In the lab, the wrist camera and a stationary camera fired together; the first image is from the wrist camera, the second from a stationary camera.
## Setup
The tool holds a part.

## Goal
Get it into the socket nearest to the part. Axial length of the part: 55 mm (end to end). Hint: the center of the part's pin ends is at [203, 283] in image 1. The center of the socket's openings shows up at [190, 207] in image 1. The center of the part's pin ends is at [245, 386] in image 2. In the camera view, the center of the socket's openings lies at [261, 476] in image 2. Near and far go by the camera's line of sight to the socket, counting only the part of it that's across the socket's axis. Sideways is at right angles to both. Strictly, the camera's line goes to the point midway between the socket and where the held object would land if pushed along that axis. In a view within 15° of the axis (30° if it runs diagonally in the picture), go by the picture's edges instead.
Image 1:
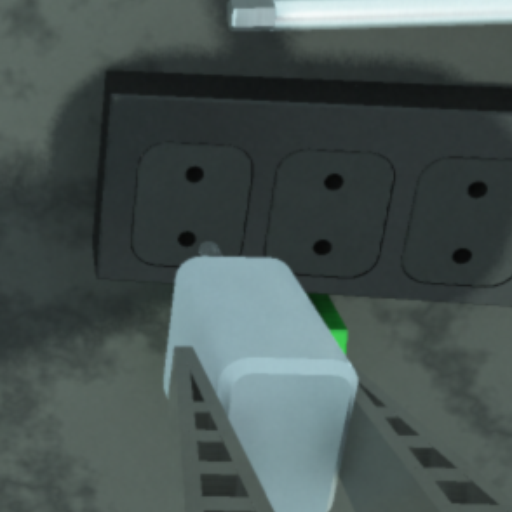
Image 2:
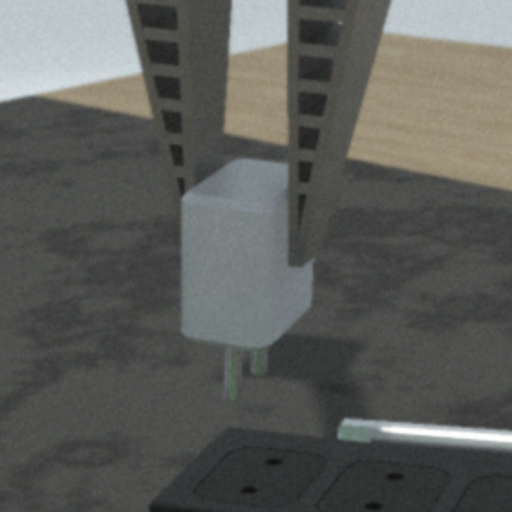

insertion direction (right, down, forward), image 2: [0.06, 0.89, 0.45]
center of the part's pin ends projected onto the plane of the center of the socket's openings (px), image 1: [184, 226]
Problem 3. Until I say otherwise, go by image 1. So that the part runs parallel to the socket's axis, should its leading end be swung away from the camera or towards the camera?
away
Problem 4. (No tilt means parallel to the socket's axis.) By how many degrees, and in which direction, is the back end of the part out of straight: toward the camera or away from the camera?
3°, away from the camera
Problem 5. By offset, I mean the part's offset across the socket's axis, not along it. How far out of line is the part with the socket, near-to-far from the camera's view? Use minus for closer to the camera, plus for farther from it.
+5.1 mm
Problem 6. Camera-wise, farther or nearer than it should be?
Farther
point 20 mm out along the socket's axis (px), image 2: [258, 407]
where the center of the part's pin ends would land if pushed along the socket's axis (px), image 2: [250, 484]
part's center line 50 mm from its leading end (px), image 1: [272, 432]
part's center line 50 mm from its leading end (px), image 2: [250, 198]
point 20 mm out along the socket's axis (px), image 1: [203, 244]
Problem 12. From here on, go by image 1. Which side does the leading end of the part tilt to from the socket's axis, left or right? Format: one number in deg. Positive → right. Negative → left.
-4
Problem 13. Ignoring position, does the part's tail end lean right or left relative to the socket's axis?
right
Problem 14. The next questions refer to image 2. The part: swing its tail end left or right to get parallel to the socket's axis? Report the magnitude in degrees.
left, 4 degrees
